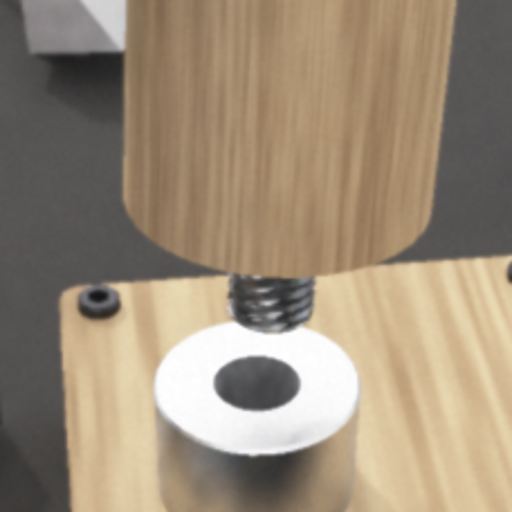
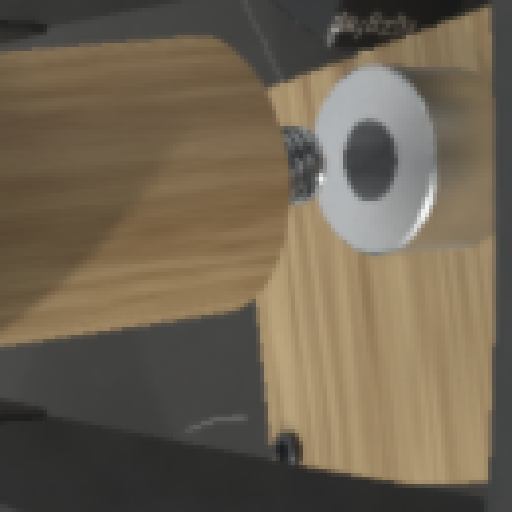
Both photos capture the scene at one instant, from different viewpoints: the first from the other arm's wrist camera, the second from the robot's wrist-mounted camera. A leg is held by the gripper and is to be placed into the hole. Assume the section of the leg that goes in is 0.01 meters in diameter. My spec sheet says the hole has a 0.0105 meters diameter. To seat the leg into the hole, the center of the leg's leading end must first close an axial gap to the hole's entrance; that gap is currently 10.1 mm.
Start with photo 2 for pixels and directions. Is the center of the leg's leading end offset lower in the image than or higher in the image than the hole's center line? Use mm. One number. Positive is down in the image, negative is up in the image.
0
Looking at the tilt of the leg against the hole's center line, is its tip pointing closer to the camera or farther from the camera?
closer
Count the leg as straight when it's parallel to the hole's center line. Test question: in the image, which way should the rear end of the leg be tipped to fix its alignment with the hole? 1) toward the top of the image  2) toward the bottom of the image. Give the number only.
1
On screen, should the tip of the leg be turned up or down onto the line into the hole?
down
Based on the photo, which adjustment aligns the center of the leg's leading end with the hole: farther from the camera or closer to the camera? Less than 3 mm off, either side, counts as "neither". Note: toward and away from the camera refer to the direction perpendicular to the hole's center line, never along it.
neither
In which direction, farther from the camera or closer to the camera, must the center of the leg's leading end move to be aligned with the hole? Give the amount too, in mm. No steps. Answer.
closer, 1 mm
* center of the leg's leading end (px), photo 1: (270, 312)
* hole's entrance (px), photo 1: (257, 382)
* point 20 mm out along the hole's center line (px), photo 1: (258, 239)
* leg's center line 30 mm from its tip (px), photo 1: (285, 60)
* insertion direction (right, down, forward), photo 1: [0.02, 0.69, 0.72]
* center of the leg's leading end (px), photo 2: (302, 163)
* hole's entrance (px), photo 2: (369, 160)
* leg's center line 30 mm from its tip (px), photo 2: (96, 187)
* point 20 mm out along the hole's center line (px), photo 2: (247, 163)
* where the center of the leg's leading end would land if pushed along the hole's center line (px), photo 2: (362, 162)
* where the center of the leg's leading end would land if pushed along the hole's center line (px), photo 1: (268, 381)
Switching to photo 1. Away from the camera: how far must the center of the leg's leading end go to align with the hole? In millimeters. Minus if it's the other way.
0
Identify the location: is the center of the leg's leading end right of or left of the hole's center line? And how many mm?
right, 1 mm
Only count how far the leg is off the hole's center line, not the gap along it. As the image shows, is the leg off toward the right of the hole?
Yes
